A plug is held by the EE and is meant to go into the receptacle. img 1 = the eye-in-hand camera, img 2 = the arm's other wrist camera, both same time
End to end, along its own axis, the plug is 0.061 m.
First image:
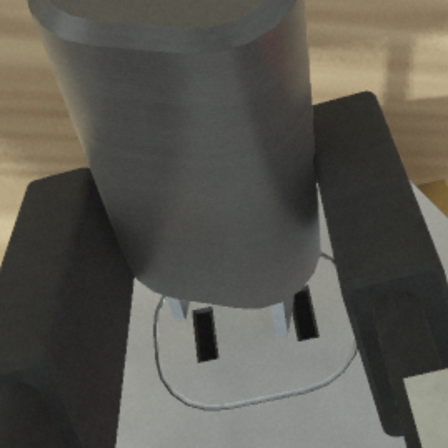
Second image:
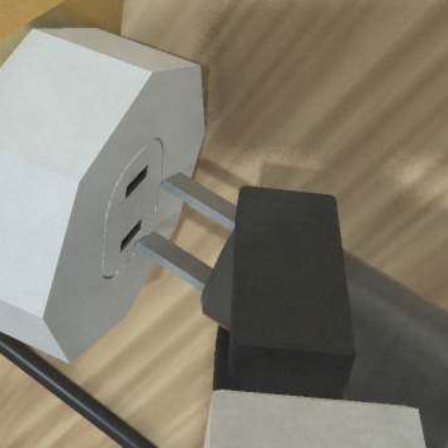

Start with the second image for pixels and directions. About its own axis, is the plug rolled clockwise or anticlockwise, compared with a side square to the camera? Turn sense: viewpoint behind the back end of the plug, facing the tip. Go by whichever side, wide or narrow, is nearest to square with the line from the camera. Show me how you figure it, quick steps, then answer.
Across its tip, its midline runs from (141, 241) to (170, 174)
Square to the camera, that would run from (133, 243) to (177, 174)
So it's rolled about 27° anticlockwise
Final answer: anticlockwise

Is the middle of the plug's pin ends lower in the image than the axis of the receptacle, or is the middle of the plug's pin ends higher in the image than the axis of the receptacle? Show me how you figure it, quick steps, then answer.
Tip at (155, 208), receptacle at (133, 209)
Gap along the axis ≈ 3.9 mm
Pushed straight in, it lands at (136, 200)
Its miss has a component of 8.5 px toward the top of the picture
Scale that way ≈ 5.7 px/mm
Offset = 8.5 / 5.7 = 1.5 mm
Final answer: higher

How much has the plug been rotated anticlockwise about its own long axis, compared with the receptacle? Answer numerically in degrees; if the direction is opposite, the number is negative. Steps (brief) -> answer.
Across its tip, its midline runs from (141, 241) to (170, 174)
Matched to the receptacle, that would run from (148, 236) to (163, 179)
So it's rolled about 19° clockwise
Final answer: -19

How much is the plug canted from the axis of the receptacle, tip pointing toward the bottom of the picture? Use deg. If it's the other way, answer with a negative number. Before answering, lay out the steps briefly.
Tip at (155, 208)
50 mm back along its center line: (408, 366)
If it were straight, that would be at (429, 320)
The difference has a component of 50.5 px toward the bottom of the picture
At about 6.32 px/mm, that's 50.5 / 6.32 = 8.0 mm
Its back end leans asin(8.0 / 50) = 9° that way, so its tip points toward the top of the picture
Final answer: -9

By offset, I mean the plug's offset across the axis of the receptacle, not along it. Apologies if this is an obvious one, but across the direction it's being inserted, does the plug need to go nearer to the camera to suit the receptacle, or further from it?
further

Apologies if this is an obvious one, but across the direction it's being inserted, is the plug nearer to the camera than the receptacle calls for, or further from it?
nearer

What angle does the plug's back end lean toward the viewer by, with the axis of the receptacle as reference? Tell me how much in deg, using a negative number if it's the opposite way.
1

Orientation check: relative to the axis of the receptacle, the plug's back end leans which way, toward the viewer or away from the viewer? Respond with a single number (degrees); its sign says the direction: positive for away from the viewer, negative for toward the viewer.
-1

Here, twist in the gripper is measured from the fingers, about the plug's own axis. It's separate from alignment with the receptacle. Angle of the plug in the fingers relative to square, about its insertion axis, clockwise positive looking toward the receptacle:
+20°
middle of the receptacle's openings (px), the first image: (253, 323)
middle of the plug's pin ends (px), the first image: (234, 305)
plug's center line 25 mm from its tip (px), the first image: (211, 201)
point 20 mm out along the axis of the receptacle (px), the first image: (218, 231)
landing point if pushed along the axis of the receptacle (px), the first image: (241, 321)

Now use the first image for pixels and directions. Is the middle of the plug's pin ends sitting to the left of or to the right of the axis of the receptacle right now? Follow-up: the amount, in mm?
1.4 mm left

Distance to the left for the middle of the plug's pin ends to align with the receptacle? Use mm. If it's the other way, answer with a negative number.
-1.4
